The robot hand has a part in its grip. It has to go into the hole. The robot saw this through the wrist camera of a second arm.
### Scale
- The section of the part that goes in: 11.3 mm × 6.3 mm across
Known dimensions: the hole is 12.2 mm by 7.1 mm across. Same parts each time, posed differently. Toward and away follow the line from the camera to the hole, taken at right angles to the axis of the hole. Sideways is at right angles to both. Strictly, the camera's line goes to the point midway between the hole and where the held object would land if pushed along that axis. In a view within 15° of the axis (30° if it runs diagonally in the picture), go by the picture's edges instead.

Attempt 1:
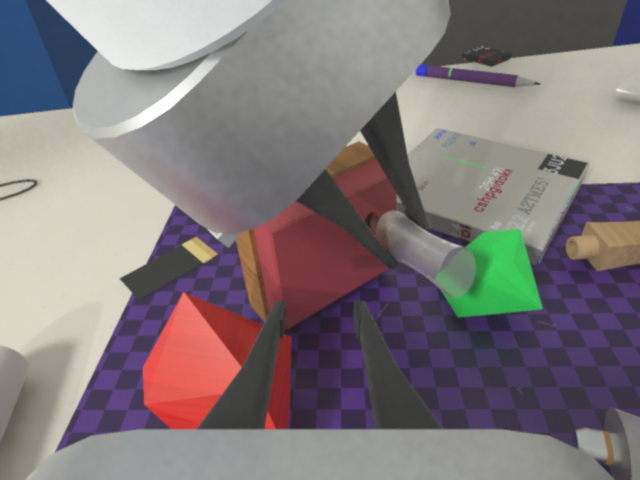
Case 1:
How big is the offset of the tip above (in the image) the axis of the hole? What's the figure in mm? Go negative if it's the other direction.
1.1
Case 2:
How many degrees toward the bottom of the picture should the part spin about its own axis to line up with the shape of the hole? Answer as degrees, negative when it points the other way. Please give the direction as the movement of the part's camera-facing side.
-29
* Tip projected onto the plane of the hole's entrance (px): (373, 222)

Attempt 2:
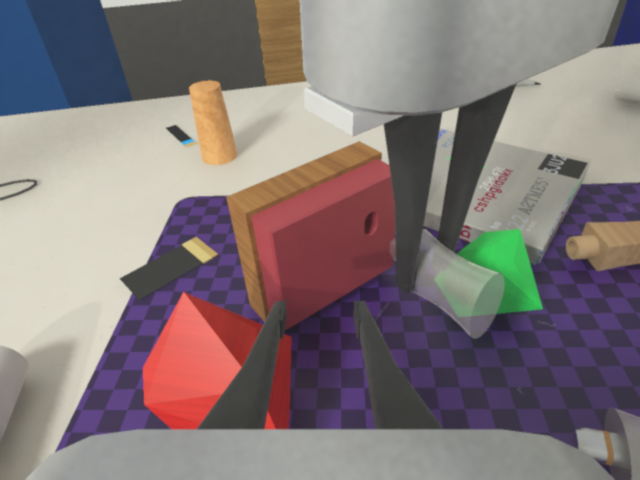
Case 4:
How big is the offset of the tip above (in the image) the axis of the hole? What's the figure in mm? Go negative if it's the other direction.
-2.5
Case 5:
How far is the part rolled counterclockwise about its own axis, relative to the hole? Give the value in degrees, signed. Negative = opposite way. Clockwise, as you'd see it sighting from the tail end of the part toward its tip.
-1
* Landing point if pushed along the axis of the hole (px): (365, 226)

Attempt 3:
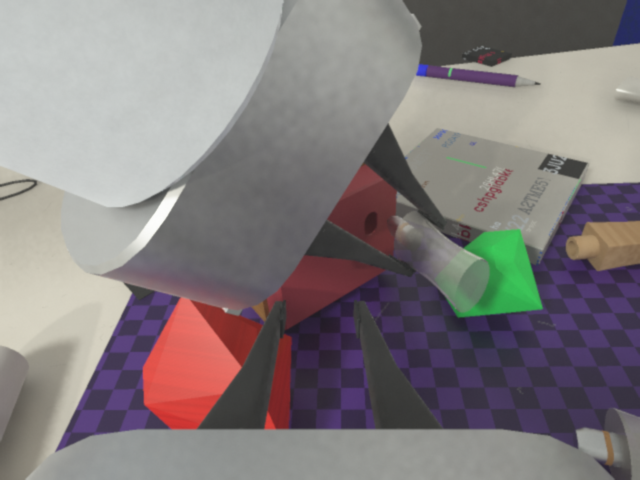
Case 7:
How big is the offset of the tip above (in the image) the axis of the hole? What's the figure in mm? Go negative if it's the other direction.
5.4
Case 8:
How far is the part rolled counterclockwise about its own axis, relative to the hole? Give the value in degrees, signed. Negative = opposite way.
13
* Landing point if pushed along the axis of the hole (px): (379, 215)

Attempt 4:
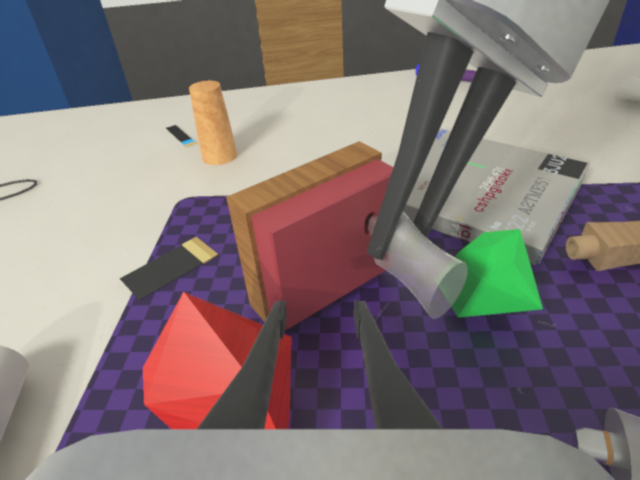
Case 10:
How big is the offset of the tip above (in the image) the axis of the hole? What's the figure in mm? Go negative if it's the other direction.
0.7
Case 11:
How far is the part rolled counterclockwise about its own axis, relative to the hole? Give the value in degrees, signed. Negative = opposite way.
-4
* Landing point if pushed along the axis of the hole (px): (369, 220)
